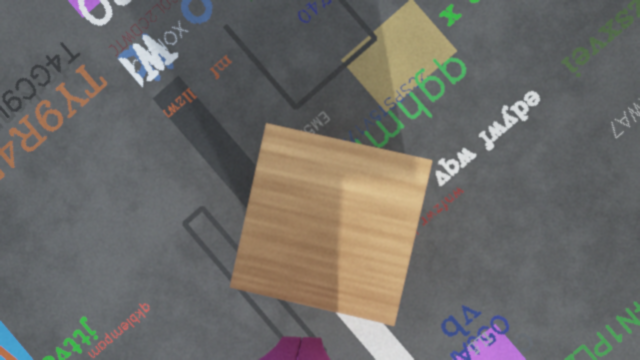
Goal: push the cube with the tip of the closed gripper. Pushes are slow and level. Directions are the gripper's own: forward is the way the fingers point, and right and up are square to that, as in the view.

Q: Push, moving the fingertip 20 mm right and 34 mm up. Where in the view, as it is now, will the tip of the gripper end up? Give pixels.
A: (367, 237)

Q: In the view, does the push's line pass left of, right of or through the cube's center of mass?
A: Right of it

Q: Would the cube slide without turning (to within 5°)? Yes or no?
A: No

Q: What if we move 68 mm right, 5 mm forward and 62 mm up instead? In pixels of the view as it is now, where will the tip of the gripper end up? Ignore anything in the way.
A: (520, 151)
